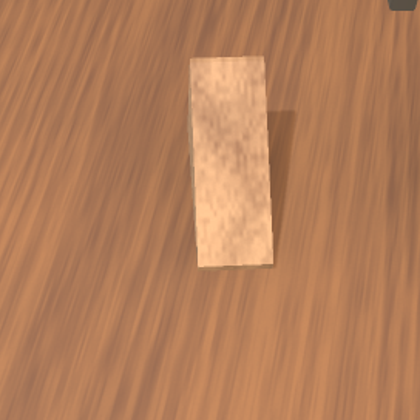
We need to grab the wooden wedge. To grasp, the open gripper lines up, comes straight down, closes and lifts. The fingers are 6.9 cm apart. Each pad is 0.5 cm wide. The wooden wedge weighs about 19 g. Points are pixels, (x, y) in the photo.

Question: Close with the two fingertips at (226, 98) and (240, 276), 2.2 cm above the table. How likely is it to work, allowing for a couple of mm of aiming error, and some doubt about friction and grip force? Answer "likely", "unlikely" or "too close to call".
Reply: unlikely
